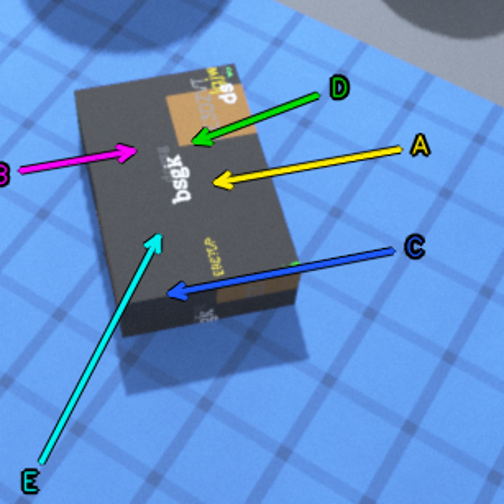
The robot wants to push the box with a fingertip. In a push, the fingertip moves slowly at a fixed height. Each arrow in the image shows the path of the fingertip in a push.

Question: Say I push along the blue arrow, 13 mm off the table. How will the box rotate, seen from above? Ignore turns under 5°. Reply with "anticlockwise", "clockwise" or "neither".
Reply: clockwise
